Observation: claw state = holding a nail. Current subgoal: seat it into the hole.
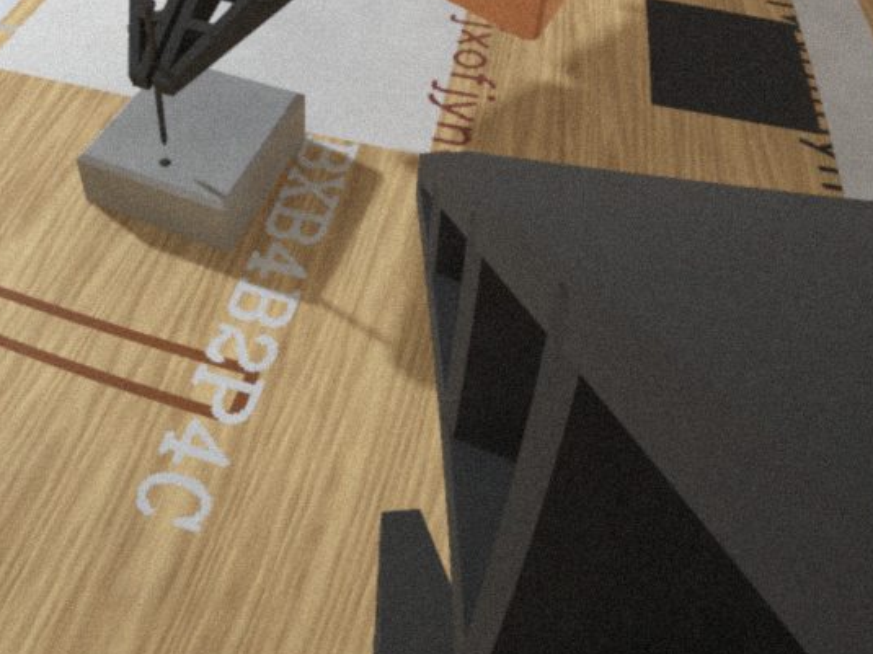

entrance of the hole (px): (165, 162)
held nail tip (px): (164, 146)
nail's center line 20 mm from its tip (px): (157, 91)

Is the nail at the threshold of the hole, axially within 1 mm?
no
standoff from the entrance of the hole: 6.1 mm
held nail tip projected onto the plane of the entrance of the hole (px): (167, 162)

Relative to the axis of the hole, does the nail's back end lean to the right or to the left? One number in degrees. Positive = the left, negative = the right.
-1

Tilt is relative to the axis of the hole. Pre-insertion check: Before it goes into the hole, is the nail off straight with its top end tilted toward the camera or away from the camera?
Its top end is tilted 2° toward the camera.

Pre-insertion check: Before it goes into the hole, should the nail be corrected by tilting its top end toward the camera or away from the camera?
Its top end should be tilted 2° away from the camera.
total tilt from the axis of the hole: 2°
